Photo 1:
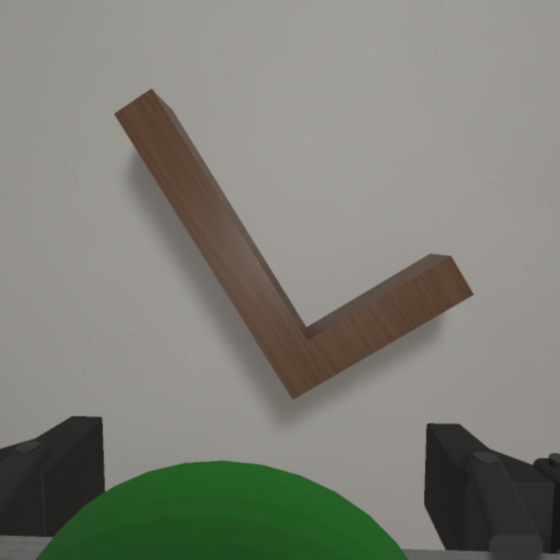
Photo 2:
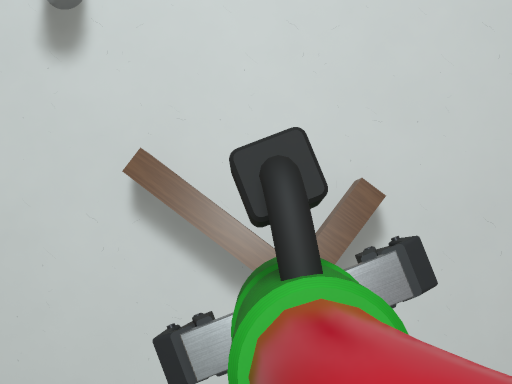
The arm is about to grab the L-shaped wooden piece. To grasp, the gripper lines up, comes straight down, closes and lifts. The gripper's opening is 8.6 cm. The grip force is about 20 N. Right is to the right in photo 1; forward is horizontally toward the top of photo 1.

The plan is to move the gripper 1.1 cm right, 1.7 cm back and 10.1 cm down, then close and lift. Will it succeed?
No.
